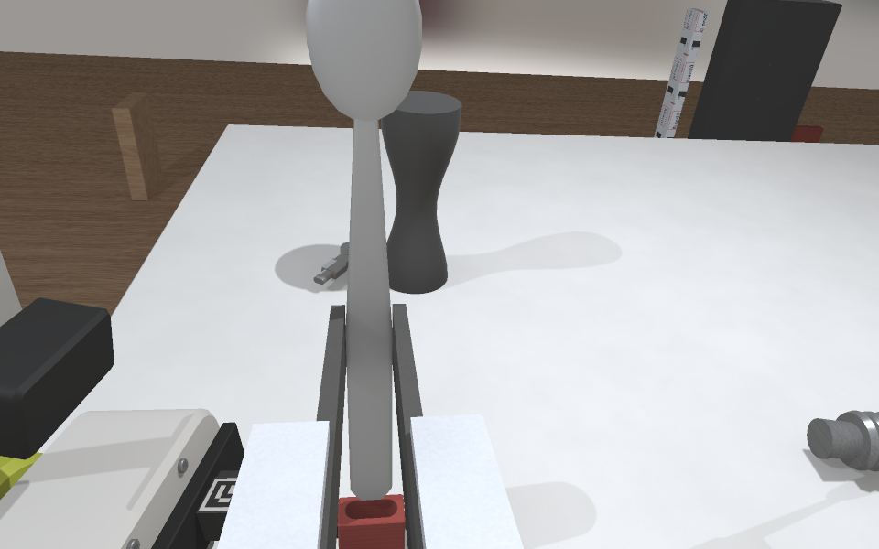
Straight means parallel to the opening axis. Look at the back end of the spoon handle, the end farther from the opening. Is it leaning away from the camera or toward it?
Away

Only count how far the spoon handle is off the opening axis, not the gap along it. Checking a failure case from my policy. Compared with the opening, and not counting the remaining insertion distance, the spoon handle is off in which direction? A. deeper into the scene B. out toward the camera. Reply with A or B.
A

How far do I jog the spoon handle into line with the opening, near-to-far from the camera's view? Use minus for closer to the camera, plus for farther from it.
-3.4 mm

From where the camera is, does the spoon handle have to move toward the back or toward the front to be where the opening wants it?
front
